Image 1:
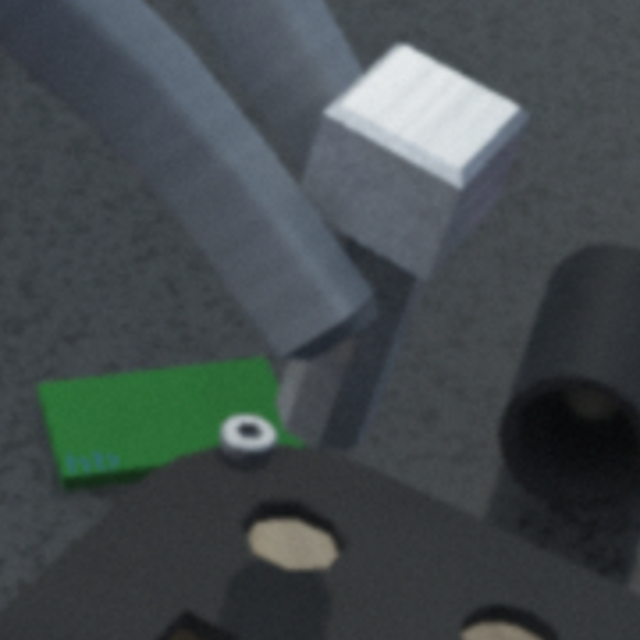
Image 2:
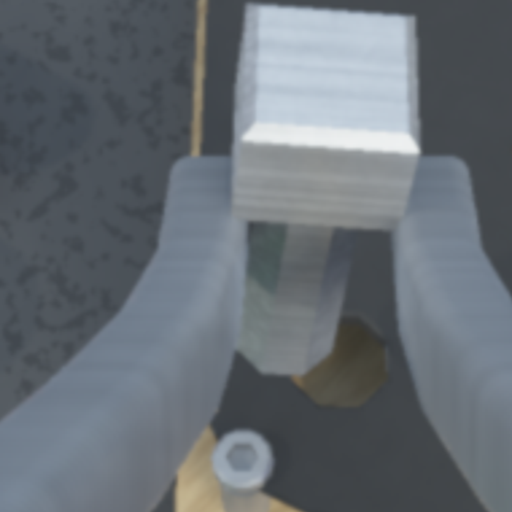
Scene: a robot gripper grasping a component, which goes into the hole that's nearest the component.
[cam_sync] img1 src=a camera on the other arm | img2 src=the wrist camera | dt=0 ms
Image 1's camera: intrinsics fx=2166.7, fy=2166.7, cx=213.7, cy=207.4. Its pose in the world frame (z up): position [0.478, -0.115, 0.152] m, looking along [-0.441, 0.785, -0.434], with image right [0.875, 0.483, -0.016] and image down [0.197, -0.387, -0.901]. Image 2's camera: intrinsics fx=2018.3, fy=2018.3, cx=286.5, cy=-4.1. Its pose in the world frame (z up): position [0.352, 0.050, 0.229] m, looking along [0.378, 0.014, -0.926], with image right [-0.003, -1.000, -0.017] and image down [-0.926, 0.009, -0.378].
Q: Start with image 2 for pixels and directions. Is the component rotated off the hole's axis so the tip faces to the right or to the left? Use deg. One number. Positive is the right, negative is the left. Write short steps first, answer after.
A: Tip at x=282, y=333
30 mm back along its center line: x=317, y=149
If it were straight, that would be at x=276, y=186
The difference has a component of 41.0 px to the right
At about 11.88 px/mm, that's 41.0 / 11.88 = 3.5 mm
Its rear end leans asin(3.5 / 30) = 7° that way, so its tip points to the left
Answer: -7
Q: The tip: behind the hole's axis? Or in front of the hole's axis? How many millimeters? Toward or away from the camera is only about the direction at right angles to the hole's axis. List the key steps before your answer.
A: Image 2: tip at x=282, y=333, hole at x=340, y=359
Image 1: tip at x=322, y=418, hole at x=295, y=533
Let g be the gap along the axis, d the offset away from image 2's camera, and s the offset to the right in image 2
s ≈ -5.6 mm
In image 2 it looks 2.3 mm out along the axis: 0.39 g + 0.92 d + 0.03 s = 2.3
In image 1 it looks 11.8 mm out along the axis: 0.78 g - 0.21 d - 0.59 s = 11.8
Solving: g = 10.4 mm, d = -1.7 mm
Answer: in front, 1.7 mm
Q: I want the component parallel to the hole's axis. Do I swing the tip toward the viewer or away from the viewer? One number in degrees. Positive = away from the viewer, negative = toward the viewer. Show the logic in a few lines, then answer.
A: If it were straight, the component would be seen about 24° from end-on
It's seen about 32° from end-on
Its rear end leans 32 - 24 = 8° away from the viewer, so its tip points toward the viewer
Answer: 8
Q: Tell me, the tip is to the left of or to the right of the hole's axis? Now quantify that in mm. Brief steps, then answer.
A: Tip at x=282, y=333, hole at x=340, y=359
Gap along the axis ≈ 10.4 mm
Pushed straight in, it lands at x=284, y=376
Its miss has a component of 56.1 px to the left
Scale that way ≈ 9.95 px/mm
Offset = 56.1 / 9.95 = 5.6 mm
Answer: left, 5.6 mm
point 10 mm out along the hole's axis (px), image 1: x=312, y=455
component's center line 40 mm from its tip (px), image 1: x=428, y=113
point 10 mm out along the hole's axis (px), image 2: x=340, y=317
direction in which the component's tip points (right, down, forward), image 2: [-0.10, 0.65, 0.75]
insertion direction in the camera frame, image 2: [0.01, 0.55, 0.83]
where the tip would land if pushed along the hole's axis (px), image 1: x=304, y=498
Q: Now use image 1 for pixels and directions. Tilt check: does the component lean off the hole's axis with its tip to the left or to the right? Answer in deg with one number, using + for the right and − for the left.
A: -5
